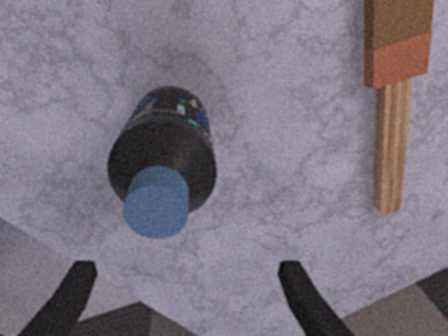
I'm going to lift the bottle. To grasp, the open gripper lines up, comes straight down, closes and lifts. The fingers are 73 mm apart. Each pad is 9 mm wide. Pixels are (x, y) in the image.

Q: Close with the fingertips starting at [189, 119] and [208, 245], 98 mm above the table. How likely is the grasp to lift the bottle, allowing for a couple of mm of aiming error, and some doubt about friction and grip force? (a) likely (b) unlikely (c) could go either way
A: b
